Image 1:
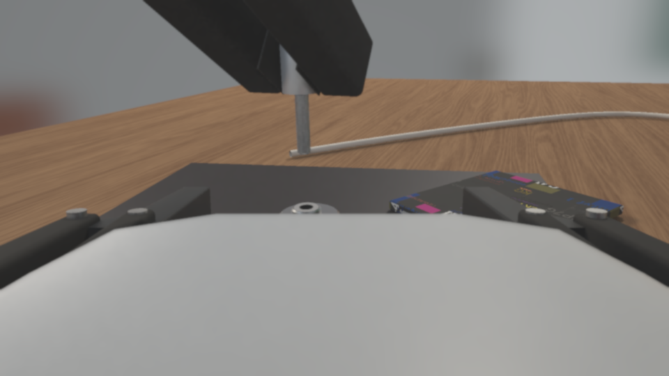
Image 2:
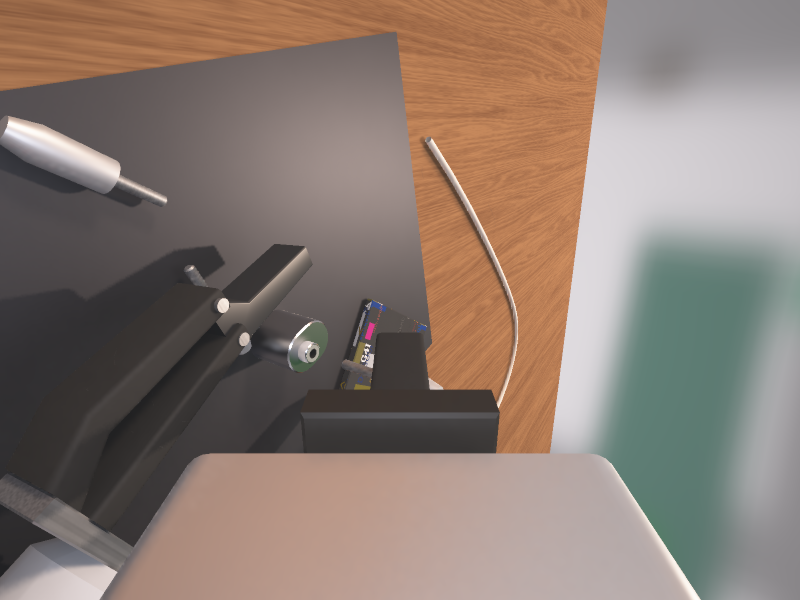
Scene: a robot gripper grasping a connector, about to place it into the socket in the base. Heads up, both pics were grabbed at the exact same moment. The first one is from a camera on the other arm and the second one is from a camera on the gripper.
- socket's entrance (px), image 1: (306, 207)
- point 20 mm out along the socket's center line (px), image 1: (303, 144)
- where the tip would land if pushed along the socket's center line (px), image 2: (313, 353)
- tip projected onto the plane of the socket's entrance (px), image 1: (306, 207)
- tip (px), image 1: (304, 153)
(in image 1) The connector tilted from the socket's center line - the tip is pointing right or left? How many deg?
0°
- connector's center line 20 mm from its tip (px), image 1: (301, 85)
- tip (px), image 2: (343, 363)
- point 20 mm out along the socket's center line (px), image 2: (349, 365)
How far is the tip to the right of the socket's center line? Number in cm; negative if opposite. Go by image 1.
0.01
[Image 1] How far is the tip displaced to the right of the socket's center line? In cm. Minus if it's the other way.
0.01
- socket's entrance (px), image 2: (313, 353)
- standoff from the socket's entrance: 1.71 cm
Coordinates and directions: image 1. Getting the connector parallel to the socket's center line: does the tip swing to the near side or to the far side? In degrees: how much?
0°
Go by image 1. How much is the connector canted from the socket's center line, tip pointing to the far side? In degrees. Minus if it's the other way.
0
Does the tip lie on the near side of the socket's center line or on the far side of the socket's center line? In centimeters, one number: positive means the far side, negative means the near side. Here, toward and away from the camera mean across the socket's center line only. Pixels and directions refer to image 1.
0.01
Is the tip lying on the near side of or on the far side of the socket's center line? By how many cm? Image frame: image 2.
far side, 0.01 cm
